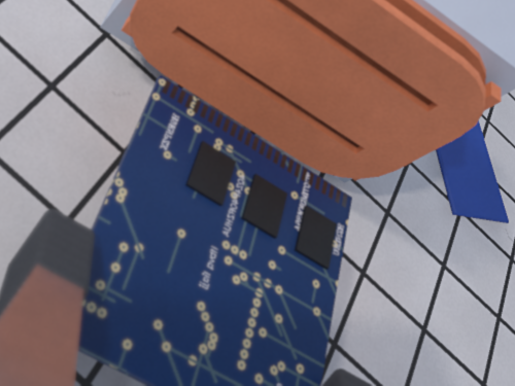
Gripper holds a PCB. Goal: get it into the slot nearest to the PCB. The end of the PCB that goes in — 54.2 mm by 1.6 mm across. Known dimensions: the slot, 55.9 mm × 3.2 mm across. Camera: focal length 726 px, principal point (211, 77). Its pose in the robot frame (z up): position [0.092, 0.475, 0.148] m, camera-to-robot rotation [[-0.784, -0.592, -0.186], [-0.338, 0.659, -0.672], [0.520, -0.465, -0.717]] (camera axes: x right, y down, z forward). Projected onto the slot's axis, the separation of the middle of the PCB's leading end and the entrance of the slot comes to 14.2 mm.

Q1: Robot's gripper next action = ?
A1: It's lined up and straight, so guide it straight in.
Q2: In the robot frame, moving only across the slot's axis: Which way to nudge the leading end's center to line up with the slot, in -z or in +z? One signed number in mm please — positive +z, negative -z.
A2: 0
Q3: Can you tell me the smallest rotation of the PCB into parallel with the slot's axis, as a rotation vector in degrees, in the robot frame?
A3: [0, 0, 0]
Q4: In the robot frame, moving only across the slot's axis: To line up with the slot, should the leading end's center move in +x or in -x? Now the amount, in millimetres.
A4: 0 mm
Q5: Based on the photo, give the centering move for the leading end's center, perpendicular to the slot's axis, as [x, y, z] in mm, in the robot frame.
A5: [0.3, 0.0, 0.2]
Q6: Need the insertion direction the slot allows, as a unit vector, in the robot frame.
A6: [0.10, -1.00, 0.00]
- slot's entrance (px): (271, 92)
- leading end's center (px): (258, 139)
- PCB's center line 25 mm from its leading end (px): (231, 233)
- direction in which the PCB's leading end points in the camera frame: [0.26, -0.71, 0.65]
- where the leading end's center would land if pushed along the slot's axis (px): (271, 93)
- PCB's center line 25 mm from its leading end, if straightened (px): (231, 233)
